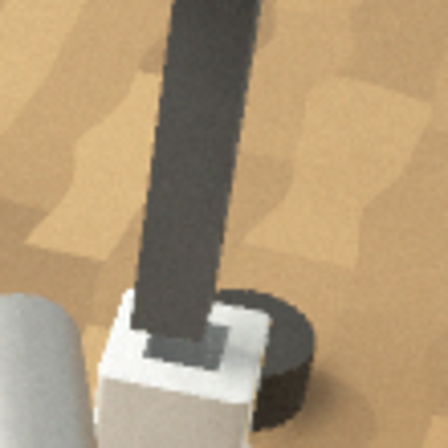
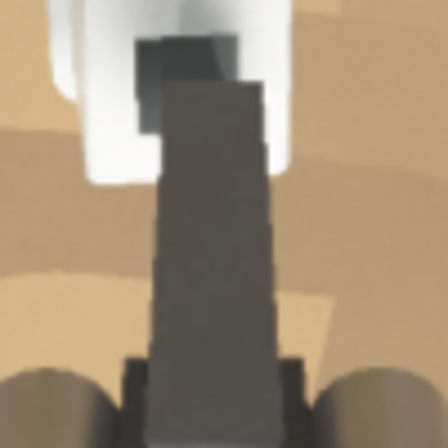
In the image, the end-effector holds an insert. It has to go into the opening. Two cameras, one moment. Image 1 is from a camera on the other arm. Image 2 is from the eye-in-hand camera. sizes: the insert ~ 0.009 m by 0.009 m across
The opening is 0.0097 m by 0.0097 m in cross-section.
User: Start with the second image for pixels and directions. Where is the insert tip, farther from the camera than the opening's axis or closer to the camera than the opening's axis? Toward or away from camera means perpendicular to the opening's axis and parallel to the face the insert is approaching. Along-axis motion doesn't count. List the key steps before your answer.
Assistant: The second image: tip at (213, 125), opening at (187, 86)
The first image: tip at (171, 319), opening at (186, 341)
Let g be the gap along the axis, d the offset away from the second image's camera, and s the offset to the right in the second image
s ≈ 1.3 mm
In the second image it looks 4.0 mm out along the axis: 0.4 g + 0.92 d - 0.01 s = 4.0
In the first image it looks 2.4 mm out along the axis: 0.78 g - 0.1 d - 0.61 s = 2.4
Solving: g = 4.4 mm, d = 2.4 mm
Final answer: farther

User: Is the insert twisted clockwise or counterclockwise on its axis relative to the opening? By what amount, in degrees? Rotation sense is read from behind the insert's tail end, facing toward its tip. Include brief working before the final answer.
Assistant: Across its tip, its midline runs from (163, 126) to (263, 125)
Matched to the opening, that would run from (163, 126) to (263, 125)
So it's rolled about 0°
Final answer: 0 degrees

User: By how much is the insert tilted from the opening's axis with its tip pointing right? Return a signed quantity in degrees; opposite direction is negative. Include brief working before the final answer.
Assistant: Tip at (213, 125)
50 mm back along its center line: (213, 425)
If it were straight, that would be at (297, 418)
The difference has a component of 82.0 px left
At about 14.5 px/mm, that's 82.0 / 14.5 = 5.7 mm
Its tail end leans asin(5.7 / 50) = 7° that way, so its tip points right
Final answer: 7
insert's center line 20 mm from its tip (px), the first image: (192, 176)
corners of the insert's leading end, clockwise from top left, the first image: (142, 295), (212, 308), (201, 344), (128, 330)
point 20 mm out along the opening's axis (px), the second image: (213, 179)
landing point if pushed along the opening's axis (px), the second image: (208, 106)
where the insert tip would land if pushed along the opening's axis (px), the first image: (167, 347)
